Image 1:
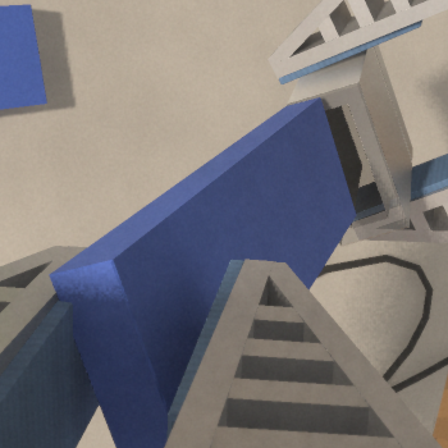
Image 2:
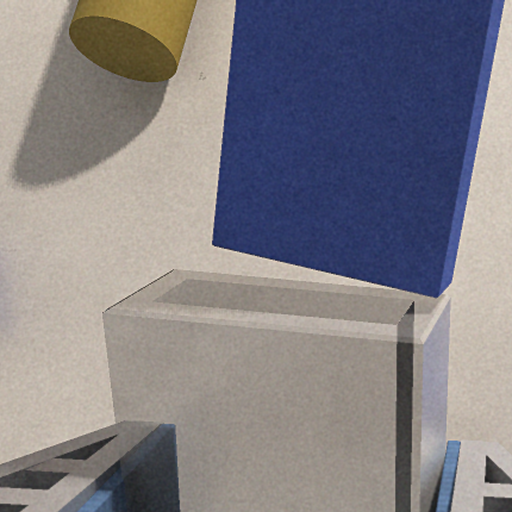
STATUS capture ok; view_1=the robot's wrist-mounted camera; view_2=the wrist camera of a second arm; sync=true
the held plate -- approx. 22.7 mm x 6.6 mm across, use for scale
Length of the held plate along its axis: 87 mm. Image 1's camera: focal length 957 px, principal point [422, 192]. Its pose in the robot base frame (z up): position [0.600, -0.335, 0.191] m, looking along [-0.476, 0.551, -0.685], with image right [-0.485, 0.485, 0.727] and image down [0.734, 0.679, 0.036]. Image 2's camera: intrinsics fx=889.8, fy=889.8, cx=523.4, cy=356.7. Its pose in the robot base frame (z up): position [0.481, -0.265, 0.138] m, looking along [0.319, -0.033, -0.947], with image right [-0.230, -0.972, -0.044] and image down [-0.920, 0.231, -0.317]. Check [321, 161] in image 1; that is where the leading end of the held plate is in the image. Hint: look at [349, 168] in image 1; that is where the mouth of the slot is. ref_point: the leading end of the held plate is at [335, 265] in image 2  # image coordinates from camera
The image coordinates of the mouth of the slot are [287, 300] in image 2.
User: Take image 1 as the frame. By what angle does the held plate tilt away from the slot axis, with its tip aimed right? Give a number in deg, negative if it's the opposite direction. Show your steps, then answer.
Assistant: Tip at [321, 161]
50 mm back along its center line: [239, 250]
If it were straight, that would be at [283, 288]
The difference has a component of 51.6 px left
At about 7.57 px/mm, that's 51.6 / 7.57 = 6.8 mm
Its tail end leans asin(6.8 / 50) = 8° that way, so its tip points right
So: 8
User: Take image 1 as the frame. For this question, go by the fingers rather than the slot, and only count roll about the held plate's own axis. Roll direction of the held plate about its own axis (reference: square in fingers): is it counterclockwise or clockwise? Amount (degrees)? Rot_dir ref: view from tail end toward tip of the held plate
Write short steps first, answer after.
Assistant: Across its tip, its midline runs from [303, 101] to [339, 219]
Square in the fingers, that would run from [325, 99] to [318, 220]
So it's rolled about 21° counterclockwise
So: 21 degrees counterclockwise
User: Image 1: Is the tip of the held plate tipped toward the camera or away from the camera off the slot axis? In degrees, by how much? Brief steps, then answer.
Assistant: Tip at [321, 161]
50 mm back along its center line: [239, 250]
If it were straight, that would be at [283, 288]
The difference has a component of 24.4 px toward the camera
At about 6.68 px/mm, that's 24.4 / 6.68 = 3.7 mm
Its tail end leans asin(3.7 / 50) = 4° that way, so its tip points away from the camera
So: 4 degrees away
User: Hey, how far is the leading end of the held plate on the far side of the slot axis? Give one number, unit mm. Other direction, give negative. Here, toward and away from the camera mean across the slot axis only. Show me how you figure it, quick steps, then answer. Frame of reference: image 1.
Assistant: Image 1: tip at [321, 161], slot at [349, 168]
Image 2: tip at [335, 265], slot at [287, 300]
Let g be the gap along the axis, d the offset away from image 1's camera, and s the offset to the right in image 1
s ≈ -5.2 mm
In image 1 it looks -0.1 mm out along the axis: 0.36 g + 0.93 d + 0.04 s = -0.1
In image 2 it looks 3.4 mm out along the axis: 0.95 g + 0.26 d - 0.19 s = 3.4
Solving: g = 2.8 mm, d = -1.0 mm
So: -1.0
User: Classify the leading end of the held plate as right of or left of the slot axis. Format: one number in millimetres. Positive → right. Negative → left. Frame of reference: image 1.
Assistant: -5.2
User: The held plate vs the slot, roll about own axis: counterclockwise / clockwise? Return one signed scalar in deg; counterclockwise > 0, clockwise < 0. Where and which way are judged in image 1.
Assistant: -1
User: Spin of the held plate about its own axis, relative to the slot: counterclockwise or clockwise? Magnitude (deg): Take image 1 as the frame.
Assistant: 1 degree clockwise
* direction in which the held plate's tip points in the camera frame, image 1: [0.12, -0.27, 0.96]
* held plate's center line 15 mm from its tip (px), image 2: [357, 114]
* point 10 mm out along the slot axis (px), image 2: [283, 199]
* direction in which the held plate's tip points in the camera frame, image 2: [-0.20, 0.93, 0.31]
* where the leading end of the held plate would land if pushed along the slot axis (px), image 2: [335, 292]
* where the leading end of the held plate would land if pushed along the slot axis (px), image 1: [323, 155]
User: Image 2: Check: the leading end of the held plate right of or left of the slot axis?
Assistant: right
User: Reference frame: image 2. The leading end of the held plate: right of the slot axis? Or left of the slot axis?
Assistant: right
